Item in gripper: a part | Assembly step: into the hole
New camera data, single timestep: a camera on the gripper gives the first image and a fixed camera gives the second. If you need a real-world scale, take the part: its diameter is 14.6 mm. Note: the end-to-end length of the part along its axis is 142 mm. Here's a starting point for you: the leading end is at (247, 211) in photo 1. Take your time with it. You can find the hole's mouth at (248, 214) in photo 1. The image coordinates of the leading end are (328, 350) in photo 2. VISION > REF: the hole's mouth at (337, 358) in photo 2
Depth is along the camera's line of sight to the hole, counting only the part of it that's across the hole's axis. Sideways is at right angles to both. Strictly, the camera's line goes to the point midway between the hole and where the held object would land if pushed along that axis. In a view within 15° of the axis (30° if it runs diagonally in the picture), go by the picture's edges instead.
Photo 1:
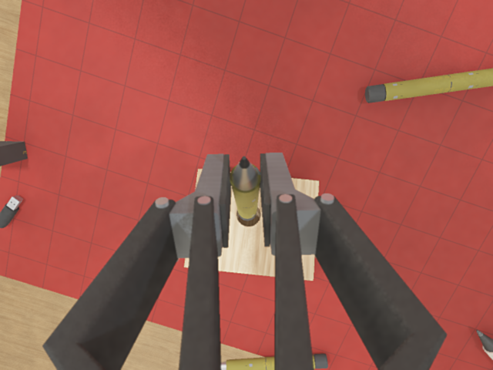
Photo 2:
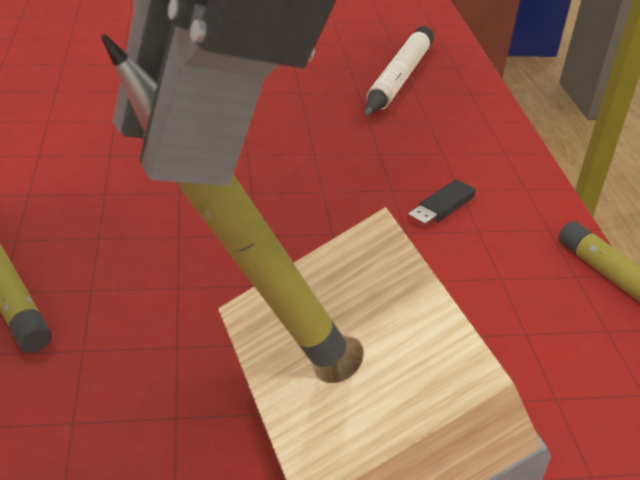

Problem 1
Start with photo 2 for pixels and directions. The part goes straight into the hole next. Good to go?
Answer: Yes. It's lined up and straight, so guide it straight in.
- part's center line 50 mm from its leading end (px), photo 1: (246, 200)
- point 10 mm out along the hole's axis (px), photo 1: (248, 212)
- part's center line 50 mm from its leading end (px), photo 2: (268, 266)
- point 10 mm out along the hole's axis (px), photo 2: (327, 343)
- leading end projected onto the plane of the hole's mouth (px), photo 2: (336, 361)
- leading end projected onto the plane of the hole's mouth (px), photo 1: (247, 213)
